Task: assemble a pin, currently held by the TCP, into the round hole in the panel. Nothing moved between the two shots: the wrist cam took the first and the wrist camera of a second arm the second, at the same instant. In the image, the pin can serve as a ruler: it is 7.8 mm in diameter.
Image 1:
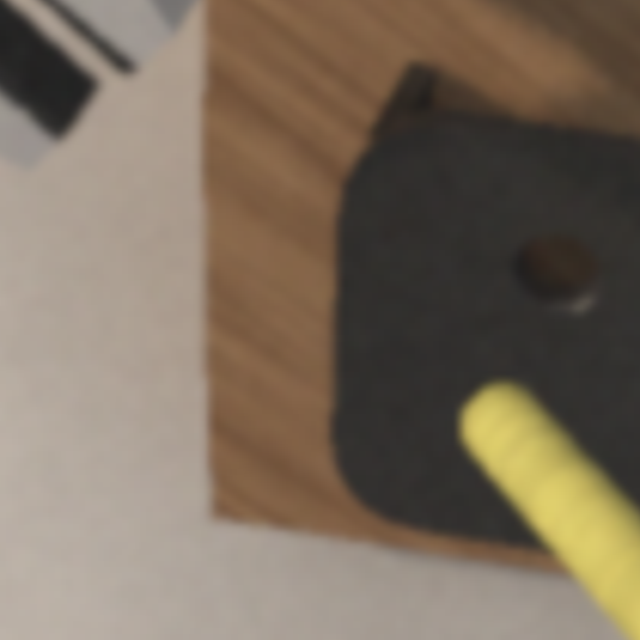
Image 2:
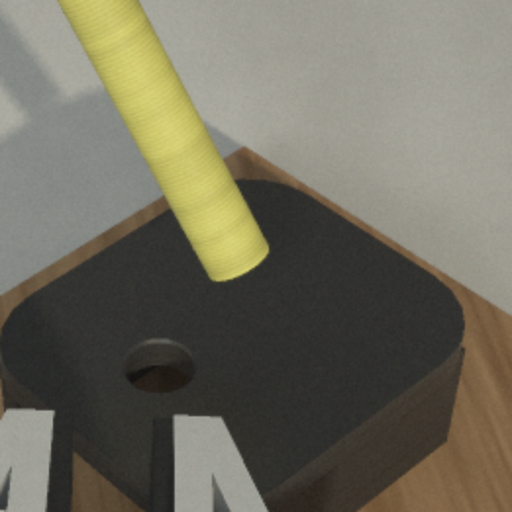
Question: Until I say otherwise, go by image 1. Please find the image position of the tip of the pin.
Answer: (499, 421)

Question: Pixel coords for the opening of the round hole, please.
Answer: (558, 273)

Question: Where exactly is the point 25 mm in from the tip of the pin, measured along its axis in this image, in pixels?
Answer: (610, 549)

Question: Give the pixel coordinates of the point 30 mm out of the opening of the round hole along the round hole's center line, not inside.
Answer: (508, 443)

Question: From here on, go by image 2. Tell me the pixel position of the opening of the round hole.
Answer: (159, 365)

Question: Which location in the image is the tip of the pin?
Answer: (238, 261)

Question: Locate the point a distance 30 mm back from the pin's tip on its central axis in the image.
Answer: (119, 40)

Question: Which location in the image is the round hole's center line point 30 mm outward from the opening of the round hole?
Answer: (159, 175)

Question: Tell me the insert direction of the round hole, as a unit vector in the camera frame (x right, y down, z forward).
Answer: [0.04, 0.68, 0.73]

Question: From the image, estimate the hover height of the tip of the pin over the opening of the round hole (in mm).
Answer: 12.9 mm

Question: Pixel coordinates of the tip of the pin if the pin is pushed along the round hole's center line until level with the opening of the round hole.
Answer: (235, 338)

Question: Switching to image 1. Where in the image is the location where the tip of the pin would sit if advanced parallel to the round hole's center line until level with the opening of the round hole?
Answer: (520, 351)

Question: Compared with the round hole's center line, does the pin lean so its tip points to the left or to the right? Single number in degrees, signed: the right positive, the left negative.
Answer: -30

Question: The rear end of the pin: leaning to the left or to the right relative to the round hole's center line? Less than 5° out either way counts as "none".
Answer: Right

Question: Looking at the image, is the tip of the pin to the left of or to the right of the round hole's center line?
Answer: Left

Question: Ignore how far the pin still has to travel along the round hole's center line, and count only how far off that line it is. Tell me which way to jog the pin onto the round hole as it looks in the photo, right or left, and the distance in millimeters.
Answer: Right, 1.4 millimeters

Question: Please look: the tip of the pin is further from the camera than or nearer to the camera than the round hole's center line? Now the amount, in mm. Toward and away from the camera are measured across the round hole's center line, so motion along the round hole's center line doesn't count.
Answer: Further, 10.4 mm

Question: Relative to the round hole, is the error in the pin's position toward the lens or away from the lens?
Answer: Away from the lens

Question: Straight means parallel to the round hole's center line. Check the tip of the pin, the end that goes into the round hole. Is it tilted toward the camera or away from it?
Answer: Away from it

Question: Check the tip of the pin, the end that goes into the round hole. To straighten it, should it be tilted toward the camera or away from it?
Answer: Toward the camera
